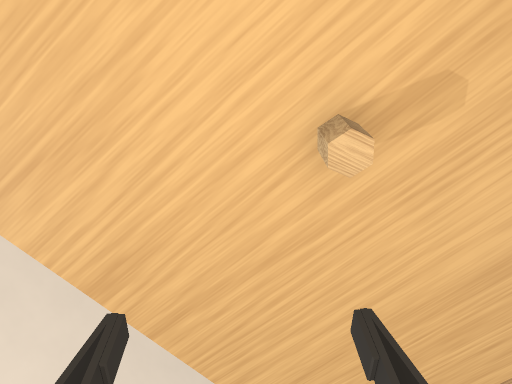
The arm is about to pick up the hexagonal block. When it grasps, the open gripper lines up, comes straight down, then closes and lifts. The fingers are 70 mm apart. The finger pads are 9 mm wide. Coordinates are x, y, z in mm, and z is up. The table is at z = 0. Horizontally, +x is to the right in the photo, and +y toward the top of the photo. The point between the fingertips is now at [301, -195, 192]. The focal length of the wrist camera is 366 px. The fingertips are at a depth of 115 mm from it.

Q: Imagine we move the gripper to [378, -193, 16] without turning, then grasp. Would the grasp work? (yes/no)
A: yes

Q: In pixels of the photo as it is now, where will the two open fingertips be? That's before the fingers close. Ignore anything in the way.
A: [296, 138] and [388, 138]

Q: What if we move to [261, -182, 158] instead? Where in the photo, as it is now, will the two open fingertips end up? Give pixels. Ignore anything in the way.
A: [38, 232] and [227, 230]

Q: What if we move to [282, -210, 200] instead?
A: [65, 383] and [293, 377]

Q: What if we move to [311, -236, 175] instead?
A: [179, 366] and [351, 362]

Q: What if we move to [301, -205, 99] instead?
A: [176, 207] and [303, 206]
